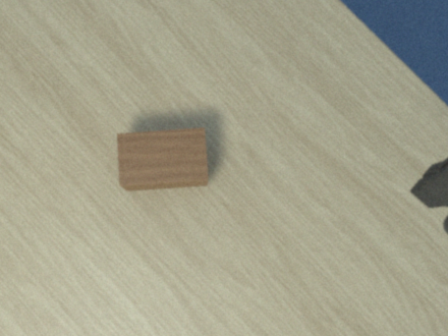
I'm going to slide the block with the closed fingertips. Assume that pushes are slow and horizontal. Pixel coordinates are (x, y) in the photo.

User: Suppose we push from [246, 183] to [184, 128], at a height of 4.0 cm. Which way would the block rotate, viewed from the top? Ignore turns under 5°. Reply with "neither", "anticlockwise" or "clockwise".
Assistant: anticlockwise
